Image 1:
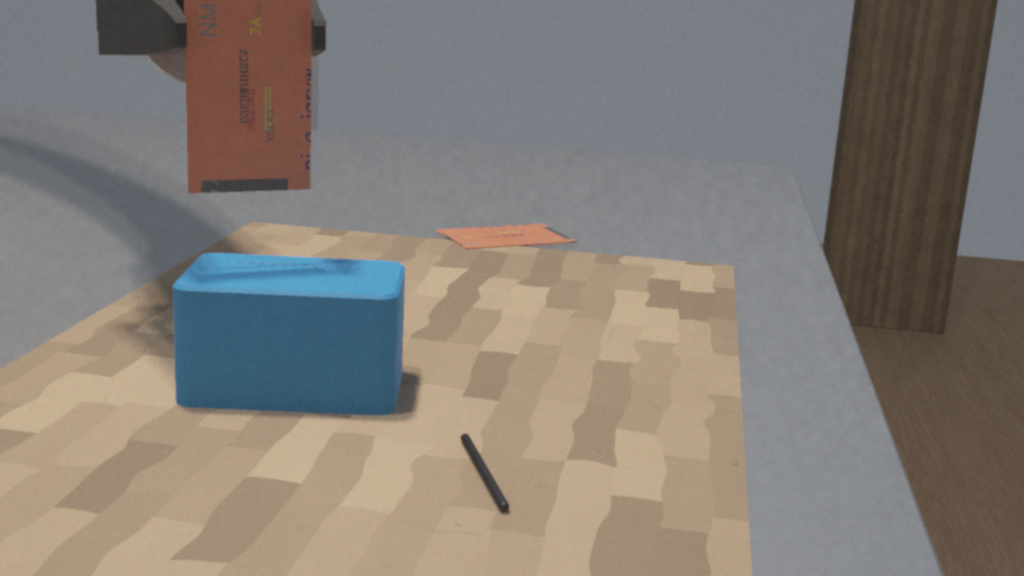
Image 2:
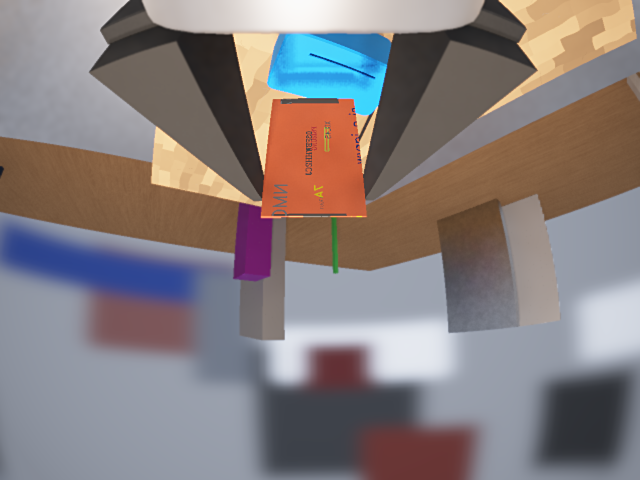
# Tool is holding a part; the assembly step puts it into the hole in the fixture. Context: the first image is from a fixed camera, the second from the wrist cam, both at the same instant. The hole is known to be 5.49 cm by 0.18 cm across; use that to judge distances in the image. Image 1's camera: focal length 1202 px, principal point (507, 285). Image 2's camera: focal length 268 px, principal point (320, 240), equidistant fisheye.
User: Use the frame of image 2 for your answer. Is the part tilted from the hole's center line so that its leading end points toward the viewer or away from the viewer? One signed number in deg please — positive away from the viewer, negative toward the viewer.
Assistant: 0.0
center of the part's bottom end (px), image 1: (250, 191)
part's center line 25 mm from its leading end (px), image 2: (313, 125)
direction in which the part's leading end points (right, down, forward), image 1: [-0.05, 0.96, 0.28]
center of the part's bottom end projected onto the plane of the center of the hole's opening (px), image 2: (313, 68)
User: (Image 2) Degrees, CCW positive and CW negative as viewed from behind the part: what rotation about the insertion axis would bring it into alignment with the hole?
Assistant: -22.7°
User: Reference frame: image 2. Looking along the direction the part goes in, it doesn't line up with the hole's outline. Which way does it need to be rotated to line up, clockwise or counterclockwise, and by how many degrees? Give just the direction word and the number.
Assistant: clockwise 22.7
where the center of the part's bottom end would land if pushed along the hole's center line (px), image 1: (251, 269)
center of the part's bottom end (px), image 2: (313, 98)
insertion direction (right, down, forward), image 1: [-0.05, 0.96, 0.28]
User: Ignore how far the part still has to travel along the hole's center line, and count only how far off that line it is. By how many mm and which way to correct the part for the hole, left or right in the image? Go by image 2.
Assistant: 23.1 mm right
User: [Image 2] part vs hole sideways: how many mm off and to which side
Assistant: 23.1 mm, left
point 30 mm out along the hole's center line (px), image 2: (347, 90)
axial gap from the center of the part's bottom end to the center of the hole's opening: 35.8 mm
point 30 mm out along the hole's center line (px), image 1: (300, 201)
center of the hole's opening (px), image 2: (344, 66)
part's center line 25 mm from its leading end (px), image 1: (250, 135)
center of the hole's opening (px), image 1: (299, 264)
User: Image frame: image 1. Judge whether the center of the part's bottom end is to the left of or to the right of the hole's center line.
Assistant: left
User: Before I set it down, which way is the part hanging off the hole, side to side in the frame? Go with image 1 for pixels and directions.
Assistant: Left
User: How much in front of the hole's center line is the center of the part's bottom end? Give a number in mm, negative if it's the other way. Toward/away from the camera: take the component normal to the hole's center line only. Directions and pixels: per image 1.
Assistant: 7.5
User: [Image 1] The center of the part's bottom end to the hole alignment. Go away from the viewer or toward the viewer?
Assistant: away
